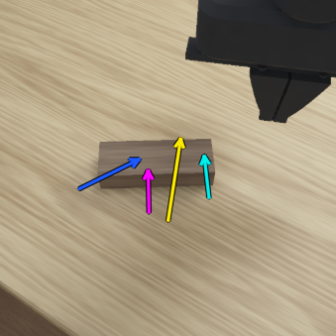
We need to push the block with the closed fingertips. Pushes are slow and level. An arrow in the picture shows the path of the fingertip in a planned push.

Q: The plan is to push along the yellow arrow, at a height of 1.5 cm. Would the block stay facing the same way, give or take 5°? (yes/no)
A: no
